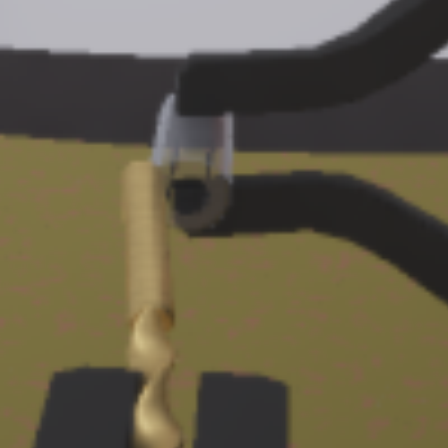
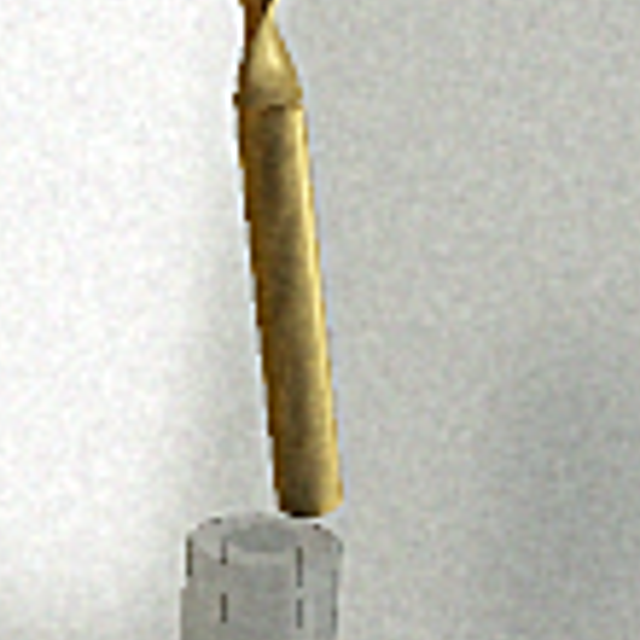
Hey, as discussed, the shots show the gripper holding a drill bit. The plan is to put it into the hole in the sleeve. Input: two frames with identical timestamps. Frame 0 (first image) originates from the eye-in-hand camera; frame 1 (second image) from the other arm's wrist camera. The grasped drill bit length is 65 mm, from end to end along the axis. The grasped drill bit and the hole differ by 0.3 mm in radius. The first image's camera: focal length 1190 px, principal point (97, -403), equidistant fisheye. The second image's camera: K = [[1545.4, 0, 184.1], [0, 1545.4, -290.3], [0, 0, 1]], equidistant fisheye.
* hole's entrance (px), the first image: (187, 195)
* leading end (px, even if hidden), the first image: (142, 174)
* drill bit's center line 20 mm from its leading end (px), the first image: (148, 270)
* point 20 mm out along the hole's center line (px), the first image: (179, 272)
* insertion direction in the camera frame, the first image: [0.11, 0.08, 0.99]
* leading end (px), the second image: (310, 506)
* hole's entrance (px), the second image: (264, 538)
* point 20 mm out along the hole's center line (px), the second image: (277, 248)
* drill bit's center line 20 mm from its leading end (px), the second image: (282, 236)
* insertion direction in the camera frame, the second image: [-0.03, 0.99, -0.14]
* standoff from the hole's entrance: 0.4 mm
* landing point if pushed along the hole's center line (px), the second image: (310, 512)
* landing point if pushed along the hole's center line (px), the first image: (142, 173)

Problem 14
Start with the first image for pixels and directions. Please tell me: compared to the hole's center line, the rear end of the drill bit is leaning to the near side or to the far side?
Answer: far side

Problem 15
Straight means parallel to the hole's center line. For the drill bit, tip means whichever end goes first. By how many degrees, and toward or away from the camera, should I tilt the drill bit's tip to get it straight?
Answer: 7 degrees, away from the camera.

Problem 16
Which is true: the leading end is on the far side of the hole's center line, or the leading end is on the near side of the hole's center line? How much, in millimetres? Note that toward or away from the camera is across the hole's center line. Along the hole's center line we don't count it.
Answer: 2.1 mm to the near side

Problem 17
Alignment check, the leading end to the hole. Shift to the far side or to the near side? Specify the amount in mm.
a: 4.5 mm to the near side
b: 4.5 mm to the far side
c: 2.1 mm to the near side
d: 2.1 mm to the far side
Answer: d

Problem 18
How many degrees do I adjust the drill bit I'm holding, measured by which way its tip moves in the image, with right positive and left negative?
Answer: 7°
